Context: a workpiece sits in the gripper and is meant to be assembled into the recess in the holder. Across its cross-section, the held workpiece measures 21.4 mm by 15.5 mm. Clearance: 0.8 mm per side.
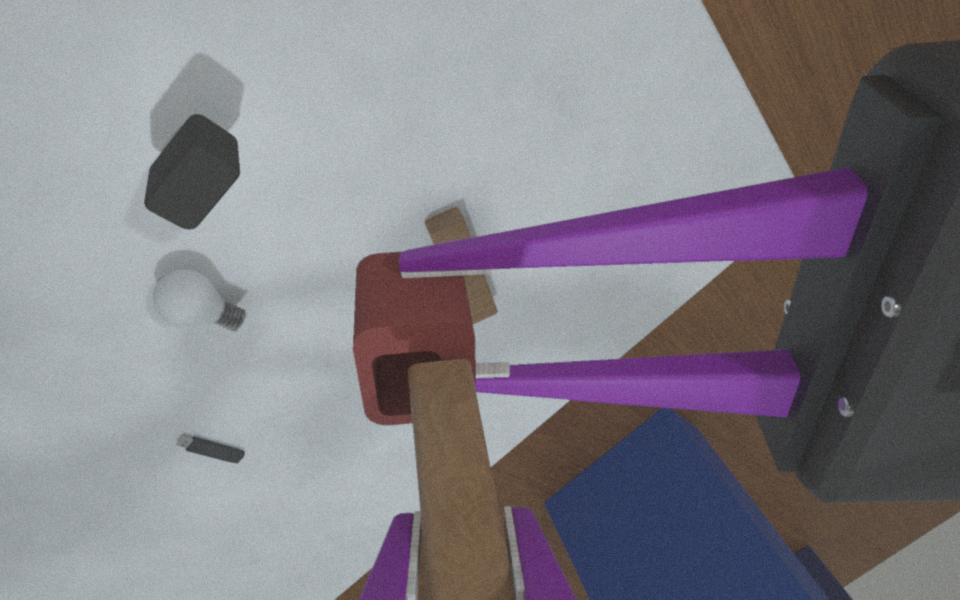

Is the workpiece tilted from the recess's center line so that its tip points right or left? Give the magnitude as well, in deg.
1.3 deg left
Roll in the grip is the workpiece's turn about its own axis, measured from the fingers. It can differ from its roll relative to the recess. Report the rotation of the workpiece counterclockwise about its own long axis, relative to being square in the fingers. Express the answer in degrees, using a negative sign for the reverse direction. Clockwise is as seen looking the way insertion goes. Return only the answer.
-0.3
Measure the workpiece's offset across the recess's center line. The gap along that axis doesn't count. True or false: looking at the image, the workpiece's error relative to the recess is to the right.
True
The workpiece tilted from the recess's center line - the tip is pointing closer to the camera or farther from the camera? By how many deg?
1.9 deg closer
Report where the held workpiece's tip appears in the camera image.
(440, 389)
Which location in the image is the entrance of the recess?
(408, 384)
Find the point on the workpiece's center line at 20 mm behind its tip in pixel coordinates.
(450, 456)
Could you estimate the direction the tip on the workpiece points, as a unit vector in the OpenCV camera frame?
[-0.15, -0.65, 0.74]
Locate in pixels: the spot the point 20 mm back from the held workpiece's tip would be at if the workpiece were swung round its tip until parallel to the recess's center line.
(447, 454)
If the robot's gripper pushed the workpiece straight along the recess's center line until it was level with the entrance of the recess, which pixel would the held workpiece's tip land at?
(439, 380)
